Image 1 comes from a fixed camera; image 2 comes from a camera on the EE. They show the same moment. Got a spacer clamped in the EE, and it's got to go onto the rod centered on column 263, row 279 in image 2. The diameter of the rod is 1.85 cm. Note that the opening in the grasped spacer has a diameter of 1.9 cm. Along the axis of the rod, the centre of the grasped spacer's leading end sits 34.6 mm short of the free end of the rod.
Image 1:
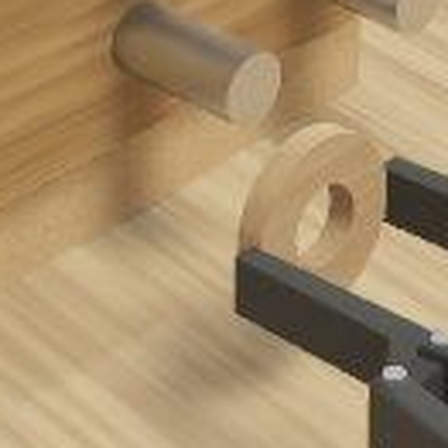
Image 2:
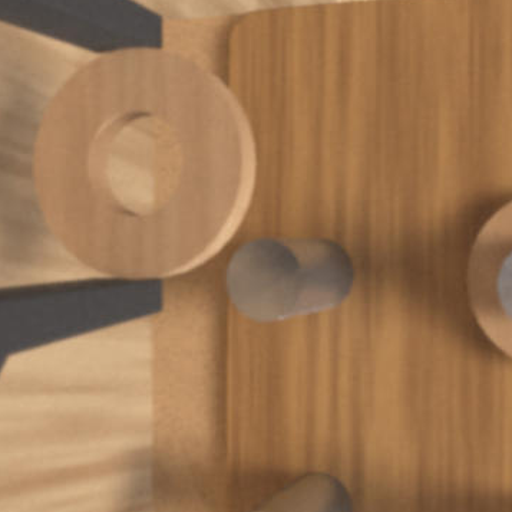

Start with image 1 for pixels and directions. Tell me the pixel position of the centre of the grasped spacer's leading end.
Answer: [301, 215]

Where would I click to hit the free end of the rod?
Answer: [254, 89]

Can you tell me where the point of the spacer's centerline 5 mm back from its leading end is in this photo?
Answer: [318, 222]

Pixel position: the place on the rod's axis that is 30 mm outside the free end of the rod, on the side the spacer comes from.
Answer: [354, 136]

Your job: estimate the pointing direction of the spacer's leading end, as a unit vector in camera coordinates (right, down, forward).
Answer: [-0.78, -0.27, 0.56]

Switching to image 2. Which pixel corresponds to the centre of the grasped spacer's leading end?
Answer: [151, 166]

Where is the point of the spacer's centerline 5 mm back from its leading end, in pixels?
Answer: [139, 164]

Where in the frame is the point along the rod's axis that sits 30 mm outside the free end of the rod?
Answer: [200, 286]

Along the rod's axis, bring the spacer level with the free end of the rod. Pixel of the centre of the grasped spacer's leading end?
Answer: [231, 178]

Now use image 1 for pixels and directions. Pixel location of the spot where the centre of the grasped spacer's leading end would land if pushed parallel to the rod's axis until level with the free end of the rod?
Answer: [185, 158]

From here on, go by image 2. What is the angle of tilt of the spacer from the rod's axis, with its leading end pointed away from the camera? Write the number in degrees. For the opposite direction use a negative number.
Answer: 4

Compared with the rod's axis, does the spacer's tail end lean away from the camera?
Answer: No

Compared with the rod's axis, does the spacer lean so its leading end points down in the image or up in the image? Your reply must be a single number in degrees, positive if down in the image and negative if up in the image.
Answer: 0

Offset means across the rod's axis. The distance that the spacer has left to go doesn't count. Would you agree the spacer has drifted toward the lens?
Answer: No

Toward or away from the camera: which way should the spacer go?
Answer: Toward the camera

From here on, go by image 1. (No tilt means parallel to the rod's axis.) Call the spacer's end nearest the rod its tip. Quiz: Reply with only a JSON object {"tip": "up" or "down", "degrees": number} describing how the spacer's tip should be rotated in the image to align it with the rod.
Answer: {"tip": "up", "degrees": 3}
